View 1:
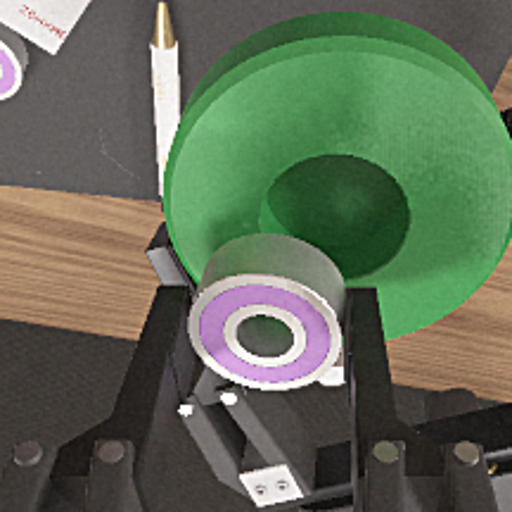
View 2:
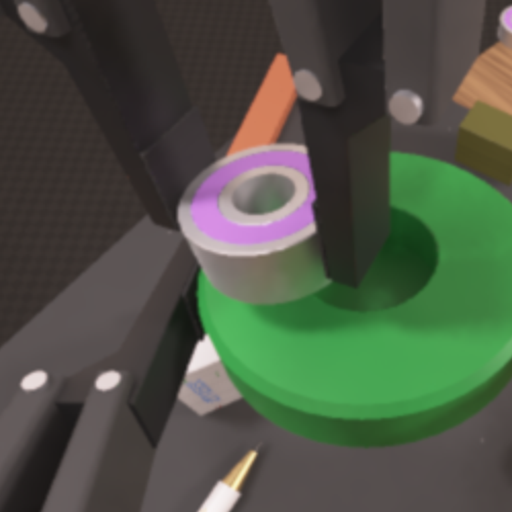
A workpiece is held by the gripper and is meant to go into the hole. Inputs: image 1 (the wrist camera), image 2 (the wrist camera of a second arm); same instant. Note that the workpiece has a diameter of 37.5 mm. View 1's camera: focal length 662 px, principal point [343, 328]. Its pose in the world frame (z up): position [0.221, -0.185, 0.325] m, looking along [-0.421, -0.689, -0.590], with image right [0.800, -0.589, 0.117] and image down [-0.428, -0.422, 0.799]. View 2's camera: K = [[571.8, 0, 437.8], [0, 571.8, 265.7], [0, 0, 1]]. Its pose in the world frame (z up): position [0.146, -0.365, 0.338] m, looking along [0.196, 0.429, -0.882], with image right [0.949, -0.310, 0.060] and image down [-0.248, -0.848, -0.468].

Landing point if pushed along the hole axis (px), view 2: [289, 274]
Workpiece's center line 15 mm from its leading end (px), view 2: [265, 197]
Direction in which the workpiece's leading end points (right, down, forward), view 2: [0.04, 0.67, 0.74]

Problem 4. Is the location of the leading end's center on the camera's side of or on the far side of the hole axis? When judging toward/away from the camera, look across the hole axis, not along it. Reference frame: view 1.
Far side

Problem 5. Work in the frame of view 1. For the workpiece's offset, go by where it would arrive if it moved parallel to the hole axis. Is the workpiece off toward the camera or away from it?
away
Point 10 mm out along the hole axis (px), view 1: [335, 246]
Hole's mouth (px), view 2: [367, 252]
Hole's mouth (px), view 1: [335, 223]

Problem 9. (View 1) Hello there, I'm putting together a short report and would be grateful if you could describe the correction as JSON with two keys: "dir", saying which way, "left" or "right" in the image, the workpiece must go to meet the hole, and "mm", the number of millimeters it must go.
{"dir": "right", "mm": 15.0}
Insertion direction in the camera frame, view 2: [-0.03, 0.64, 0.77]
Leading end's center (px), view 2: [281, 244]
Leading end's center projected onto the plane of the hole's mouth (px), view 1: [276, 266]
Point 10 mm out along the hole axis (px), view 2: [364, 227]
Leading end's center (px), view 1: [274, 294]
